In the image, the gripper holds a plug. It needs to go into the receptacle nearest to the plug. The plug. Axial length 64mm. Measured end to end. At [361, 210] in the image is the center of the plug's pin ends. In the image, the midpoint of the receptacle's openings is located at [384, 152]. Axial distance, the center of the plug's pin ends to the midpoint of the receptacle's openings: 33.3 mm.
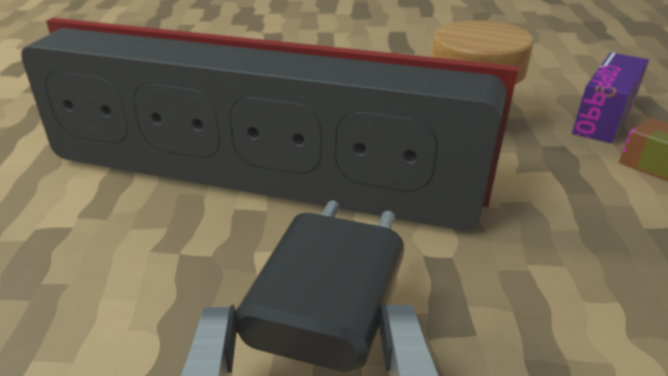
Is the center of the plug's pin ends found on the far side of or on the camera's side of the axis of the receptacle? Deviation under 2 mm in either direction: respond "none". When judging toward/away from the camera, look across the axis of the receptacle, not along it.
Far side

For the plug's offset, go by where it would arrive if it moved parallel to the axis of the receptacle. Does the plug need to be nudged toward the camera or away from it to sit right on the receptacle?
Toward it

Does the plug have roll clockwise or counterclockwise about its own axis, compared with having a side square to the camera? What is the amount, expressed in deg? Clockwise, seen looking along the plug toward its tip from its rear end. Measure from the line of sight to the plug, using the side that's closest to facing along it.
Counterclockwise, 19 deg
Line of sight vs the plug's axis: 36 deg
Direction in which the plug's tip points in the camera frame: [0.33, -0.61, 0.72]
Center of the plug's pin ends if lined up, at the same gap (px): [361, 199]
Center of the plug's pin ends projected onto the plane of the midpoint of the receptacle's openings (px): [384, 163]
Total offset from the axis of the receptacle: 0.0042 m
